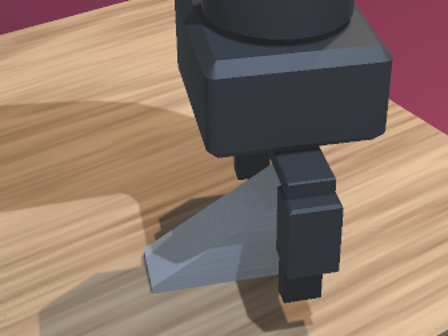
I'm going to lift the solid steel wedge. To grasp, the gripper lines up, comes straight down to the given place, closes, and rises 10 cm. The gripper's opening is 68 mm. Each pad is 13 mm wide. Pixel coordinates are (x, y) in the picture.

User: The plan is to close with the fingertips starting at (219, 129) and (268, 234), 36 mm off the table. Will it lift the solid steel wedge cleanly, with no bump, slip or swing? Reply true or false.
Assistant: false
